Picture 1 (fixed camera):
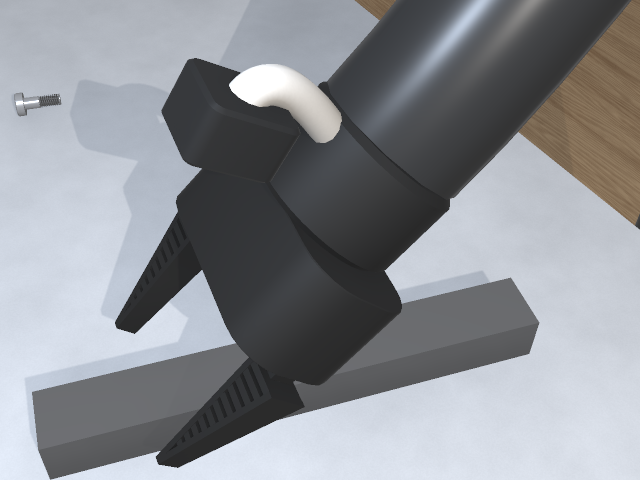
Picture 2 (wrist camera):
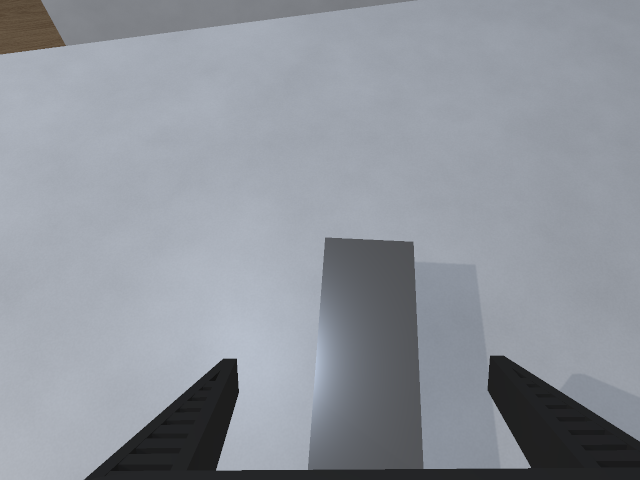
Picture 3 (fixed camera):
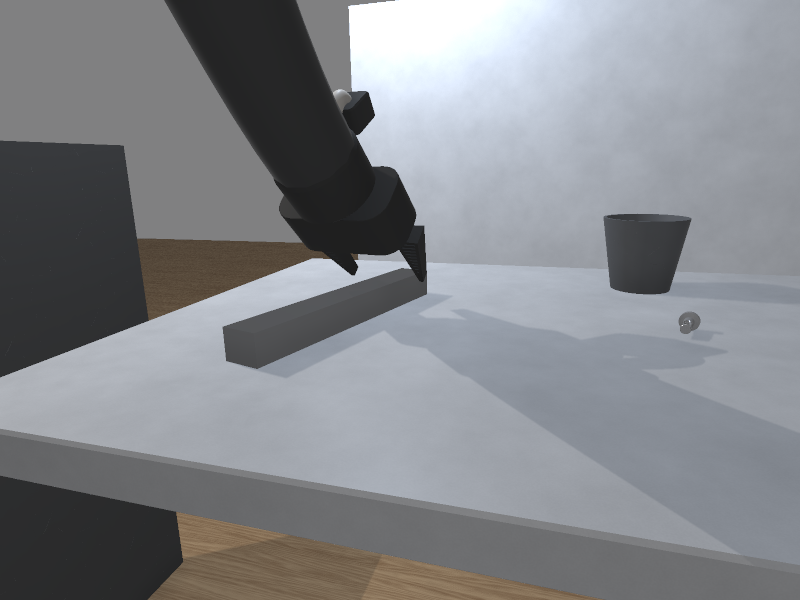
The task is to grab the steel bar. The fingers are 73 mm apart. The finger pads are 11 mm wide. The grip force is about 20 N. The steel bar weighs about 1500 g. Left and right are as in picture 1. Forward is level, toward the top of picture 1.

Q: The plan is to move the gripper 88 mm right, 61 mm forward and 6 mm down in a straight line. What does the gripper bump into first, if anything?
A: The steel bar
